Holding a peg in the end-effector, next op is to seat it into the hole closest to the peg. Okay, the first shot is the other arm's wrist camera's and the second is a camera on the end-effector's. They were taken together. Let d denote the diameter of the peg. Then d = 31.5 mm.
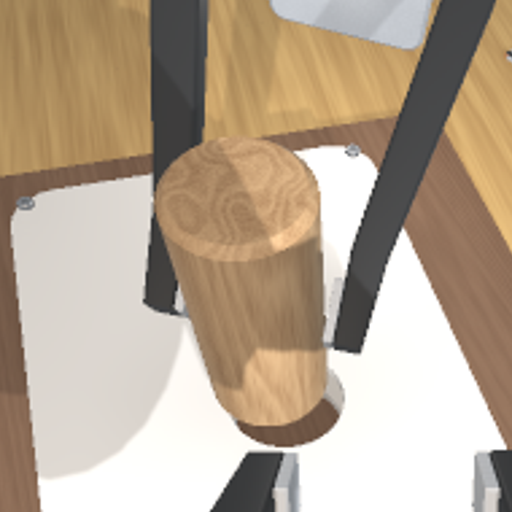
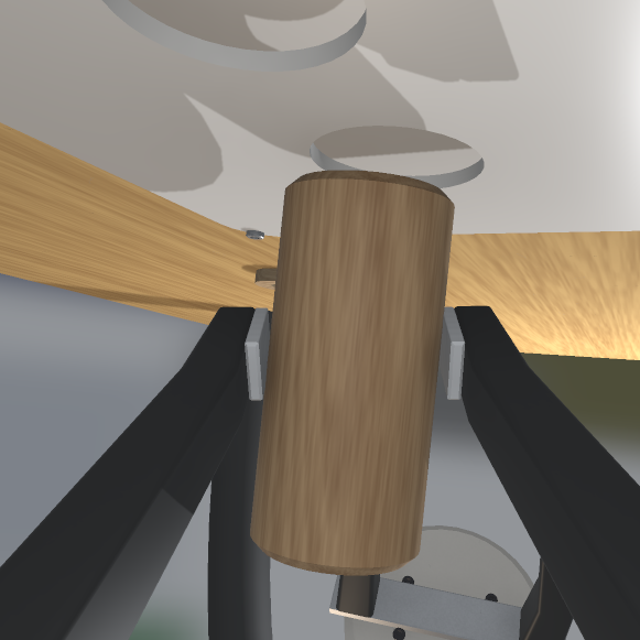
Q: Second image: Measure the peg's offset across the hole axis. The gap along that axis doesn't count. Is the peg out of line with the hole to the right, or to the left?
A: left
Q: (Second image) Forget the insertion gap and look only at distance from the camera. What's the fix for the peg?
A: Move it away from the camera.
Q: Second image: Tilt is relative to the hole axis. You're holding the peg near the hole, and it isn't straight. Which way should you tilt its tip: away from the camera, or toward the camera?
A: away
